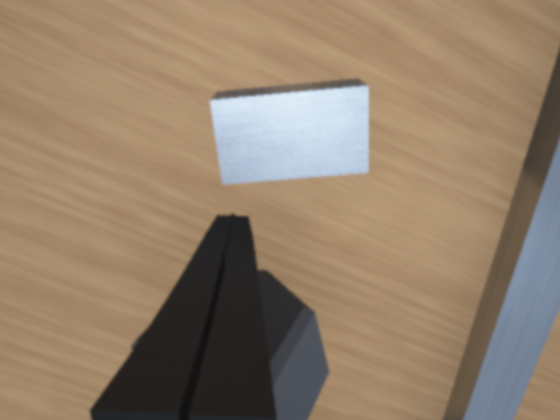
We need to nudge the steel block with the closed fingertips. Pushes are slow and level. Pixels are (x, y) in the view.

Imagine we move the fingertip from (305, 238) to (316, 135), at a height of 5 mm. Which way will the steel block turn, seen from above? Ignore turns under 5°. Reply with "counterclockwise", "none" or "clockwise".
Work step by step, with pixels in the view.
In the view, it goes mostly up.
The center of mass is at (290, 131).
The push's line passes right of the center of mass.
Pushing up, right of the center of mass, turns it counterclockwise.
Answer: counterclockwise
